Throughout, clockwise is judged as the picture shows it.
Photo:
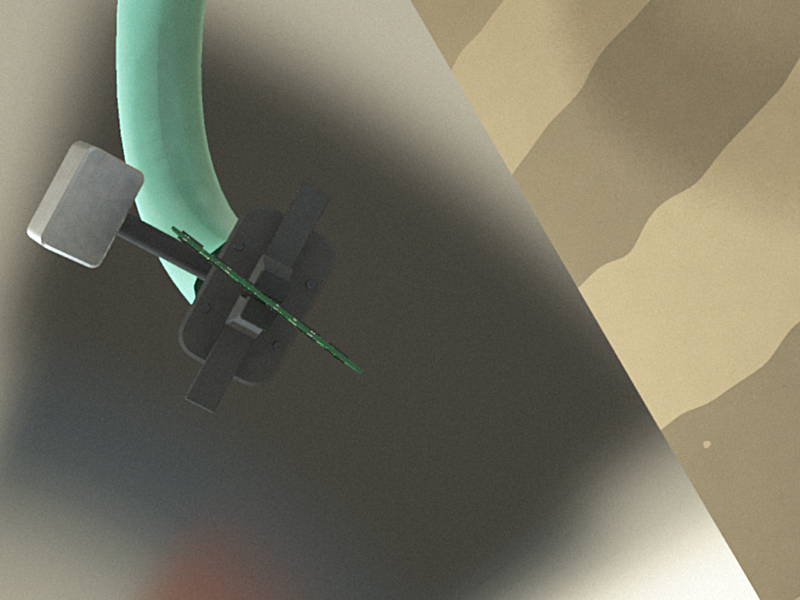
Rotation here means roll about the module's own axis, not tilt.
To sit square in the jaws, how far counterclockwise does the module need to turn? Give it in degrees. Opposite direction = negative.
9
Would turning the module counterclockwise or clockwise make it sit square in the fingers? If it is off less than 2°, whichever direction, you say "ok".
Counterclockwise
